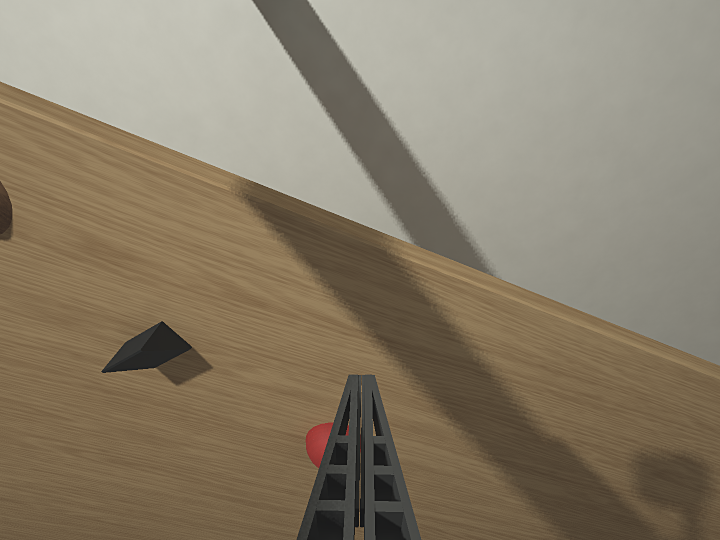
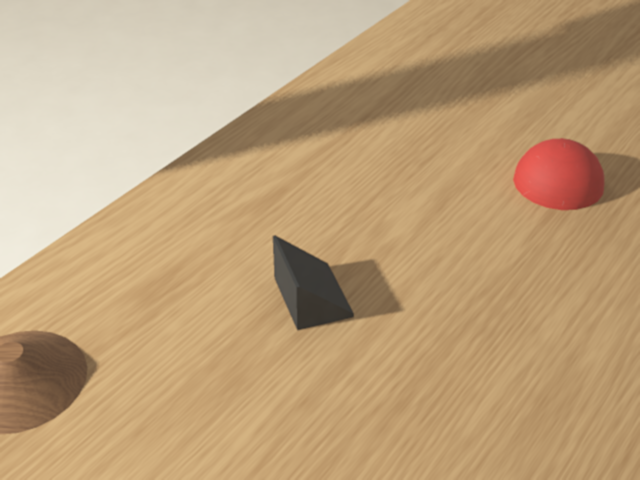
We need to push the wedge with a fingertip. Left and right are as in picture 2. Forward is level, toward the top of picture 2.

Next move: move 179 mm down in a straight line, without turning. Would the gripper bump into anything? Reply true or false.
true
